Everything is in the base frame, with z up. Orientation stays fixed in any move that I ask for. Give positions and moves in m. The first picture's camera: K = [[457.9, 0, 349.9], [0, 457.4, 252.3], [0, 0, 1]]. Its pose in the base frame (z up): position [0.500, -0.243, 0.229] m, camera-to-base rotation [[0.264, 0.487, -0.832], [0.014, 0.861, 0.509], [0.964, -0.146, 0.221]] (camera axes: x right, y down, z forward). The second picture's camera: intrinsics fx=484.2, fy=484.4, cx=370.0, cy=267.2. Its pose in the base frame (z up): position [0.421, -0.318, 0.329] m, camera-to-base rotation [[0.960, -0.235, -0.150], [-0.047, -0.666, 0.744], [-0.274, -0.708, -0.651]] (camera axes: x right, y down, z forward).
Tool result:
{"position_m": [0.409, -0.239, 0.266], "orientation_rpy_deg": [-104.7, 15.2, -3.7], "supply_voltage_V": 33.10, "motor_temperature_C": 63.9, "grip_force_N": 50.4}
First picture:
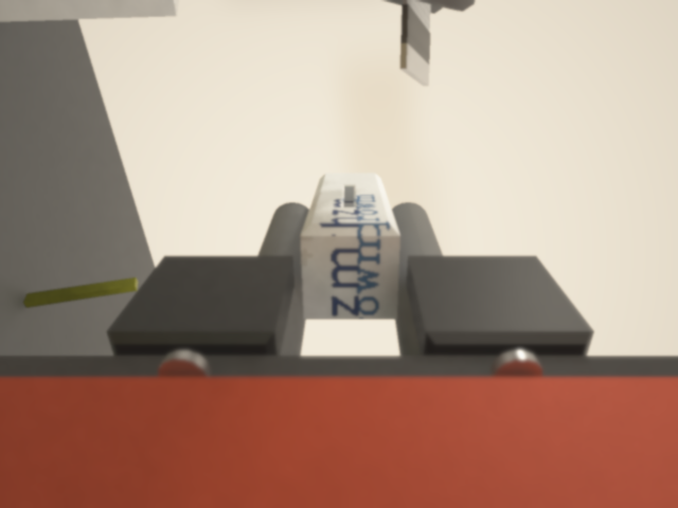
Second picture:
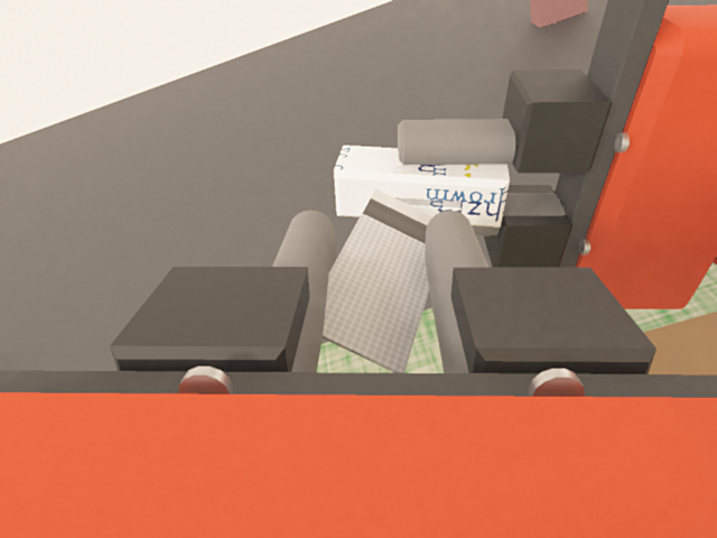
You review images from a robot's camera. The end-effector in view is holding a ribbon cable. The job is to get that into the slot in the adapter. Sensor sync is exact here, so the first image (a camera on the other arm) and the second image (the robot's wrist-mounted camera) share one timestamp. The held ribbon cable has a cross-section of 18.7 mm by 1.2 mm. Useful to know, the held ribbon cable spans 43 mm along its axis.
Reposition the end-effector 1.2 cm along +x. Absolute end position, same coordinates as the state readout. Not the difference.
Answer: [0.421, -0.239, 0.266]

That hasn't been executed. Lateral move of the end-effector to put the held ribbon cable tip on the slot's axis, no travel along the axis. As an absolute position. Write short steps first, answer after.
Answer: Now at [0.409, -0.239, 0.266]
Move by [-0.001, -0.001, -0.013]
x: 0.409 - 0.001 = 0.408
y: -0.239 - 0.001 = -0.240
z: 0.266 - 0.013 = 0.253
=> [0.408, -0.240, 0.253]

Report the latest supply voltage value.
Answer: 33.10 V
